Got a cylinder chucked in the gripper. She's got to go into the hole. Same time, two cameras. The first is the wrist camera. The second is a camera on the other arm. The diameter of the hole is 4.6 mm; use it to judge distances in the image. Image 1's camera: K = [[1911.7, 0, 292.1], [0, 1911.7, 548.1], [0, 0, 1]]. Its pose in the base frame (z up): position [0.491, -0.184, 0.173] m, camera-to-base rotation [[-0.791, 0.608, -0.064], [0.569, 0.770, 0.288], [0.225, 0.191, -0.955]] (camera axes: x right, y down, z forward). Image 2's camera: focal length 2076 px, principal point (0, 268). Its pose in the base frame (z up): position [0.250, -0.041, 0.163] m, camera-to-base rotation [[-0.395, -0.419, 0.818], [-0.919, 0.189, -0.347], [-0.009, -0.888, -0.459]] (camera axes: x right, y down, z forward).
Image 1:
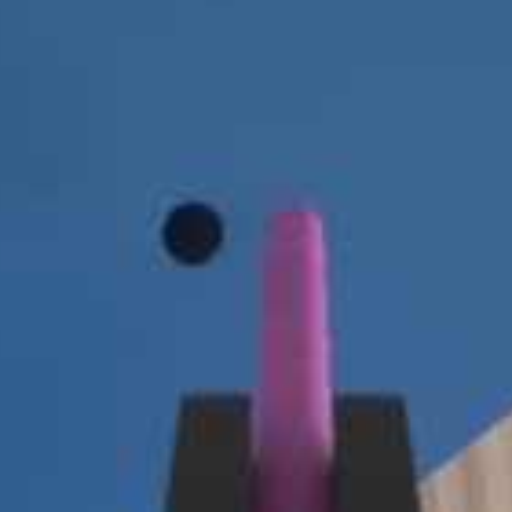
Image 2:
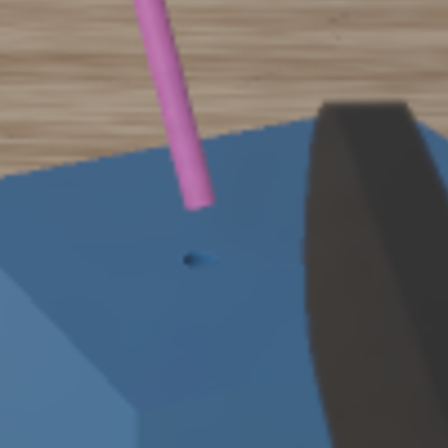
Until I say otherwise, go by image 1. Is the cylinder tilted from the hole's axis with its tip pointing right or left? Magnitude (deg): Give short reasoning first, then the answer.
Tip at (292, 232)
30 mm back along its center line: (292, 418)
If it were straight, that would be at (418, 250)
The difference has a component of 114.3 px left
At about 17.81 px/mm, that's 114.3 / 17.81 = 6.4 mm
Its tail end leans asin(6.4 / 30) = 12° that way, so its tip points right
So: 12° right
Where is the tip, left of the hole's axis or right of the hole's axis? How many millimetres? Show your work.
Tip at (292, 232), hole at (192, 233)
Gap along the axis ≈ 10.8 mm
Pushed straight in, it lands at (259, 227)
Its miss has a component of 67.3 px right
Scale that way ≈ 13.3 px/mm
Offset = 67.3 / 13.3 = 5.1 mm
So: 5.1 mm right
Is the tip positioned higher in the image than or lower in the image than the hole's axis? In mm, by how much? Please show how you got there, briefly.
Tip at (292, 232), hole at (192, 233)
Gap along the axis ≈ 10.8 mm
Pushed straight in, it lands at (259, 227)
Its miss has a component of 5.7 px up in the image
Scale that way ≈ 13.73 px/mm
Offset = 5.7 / 13.73 = 0.4 mm
So: 0.4 mm higher
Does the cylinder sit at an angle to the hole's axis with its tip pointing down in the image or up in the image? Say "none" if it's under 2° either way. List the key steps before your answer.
Tip at (292, 232)
30 mm back along its center line: (292, 418)
If it were straight, that would be at (418, 250)
The difference has a component of 168.9 px down in the image
At about 18.45 px/mm, that's 168.9 / 18.45 = 9.2 mm
Its tail end leans asin(9.2 / 30) = 18° that way, so its tip points up in the image
So: Up
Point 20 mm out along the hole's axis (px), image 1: (247, 244)
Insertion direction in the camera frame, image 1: [-0.22, -0.19, 0.96]
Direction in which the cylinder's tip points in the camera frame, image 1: [0.00, -0.49, 0.87]
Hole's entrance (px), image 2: (199, 259)
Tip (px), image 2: (200, 204)
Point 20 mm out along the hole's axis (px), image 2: (204, 125)
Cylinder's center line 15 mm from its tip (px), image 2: (173, 95)
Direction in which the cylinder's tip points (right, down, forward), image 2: [0.26, 0.95, 0.18]
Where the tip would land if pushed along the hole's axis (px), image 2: (197, 276)
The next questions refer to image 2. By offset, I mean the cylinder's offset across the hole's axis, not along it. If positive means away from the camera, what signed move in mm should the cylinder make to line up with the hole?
+5.1 mm
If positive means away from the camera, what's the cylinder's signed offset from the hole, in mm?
-5.1 mm
